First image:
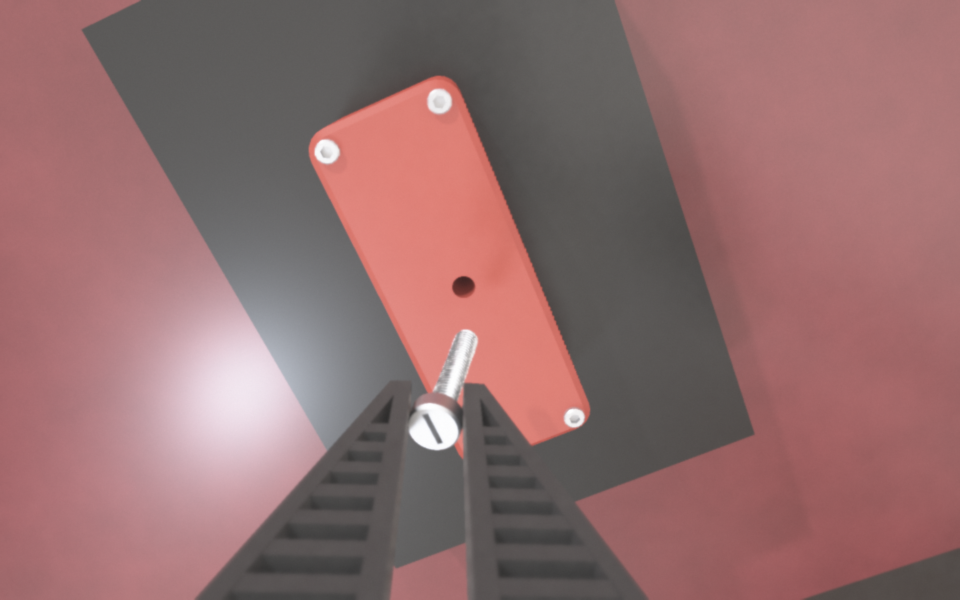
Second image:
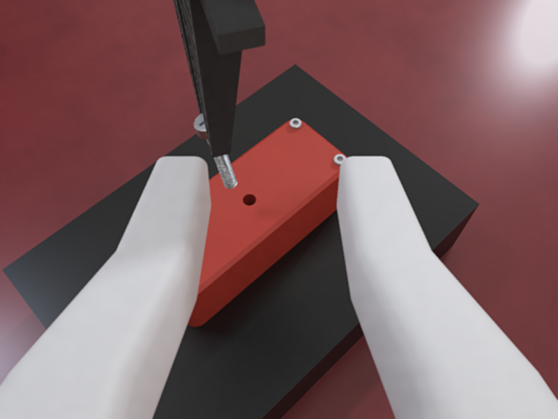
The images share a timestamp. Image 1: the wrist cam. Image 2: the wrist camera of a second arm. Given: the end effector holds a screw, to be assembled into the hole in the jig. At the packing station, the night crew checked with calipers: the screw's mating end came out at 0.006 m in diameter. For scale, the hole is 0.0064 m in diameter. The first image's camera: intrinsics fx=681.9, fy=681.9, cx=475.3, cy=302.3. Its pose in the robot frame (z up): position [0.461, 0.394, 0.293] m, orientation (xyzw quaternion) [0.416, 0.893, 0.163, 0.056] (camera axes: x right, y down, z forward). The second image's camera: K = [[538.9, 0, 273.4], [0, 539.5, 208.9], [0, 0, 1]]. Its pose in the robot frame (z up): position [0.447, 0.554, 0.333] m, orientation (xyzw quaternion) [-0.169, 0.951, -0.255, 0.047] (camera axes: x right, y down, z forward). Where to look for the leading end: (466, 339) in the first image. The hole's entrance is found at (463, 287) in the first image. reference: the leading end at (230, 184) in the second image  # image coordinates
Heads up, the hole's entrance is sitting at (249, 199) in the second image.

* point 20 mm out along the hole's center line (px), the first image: (465, 312)
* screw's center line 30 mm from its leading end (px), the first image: (441, 407)
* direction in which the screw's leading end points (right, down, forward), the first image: [0.17, -0.44, 0.88]
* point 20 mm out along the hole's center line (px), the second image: (247, 176)
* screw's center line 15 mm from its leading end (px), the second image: (222, 160)
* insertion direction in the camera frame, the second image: [0.00, 0.50, 0.87]
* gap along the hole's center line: 18.3 mm
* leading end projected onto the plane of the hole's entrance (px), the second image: (233, 205)
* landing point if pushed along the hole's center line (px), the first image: (465, 313)
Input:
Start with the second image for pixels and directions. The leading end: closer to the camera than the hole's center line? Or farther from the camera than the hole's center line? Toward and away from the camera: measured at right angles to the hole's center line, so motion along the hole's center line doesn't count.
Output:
closer
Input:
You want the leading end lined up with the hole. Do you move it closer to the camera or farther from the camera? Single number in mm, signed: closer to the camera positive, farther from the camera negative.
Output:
-2.1
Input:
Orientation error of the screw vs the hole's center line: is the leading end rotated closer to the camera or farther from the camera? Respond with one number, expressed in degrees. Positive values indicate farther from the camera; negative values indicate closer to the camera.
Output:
-10
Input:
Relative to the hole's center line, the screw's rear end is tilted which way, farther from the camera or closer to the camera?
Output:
farther
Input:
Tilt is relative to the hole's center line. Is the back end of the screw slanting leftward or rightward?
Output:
It slants leftward.
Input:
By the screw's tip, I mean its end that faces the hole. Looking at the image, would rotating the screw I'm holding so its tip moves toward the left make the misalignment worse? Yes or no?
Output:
No
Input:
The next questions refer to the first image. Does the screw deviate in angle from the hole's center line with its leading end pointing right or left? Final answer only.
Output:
right
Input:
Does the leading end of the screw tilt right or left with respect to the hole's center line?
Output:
right
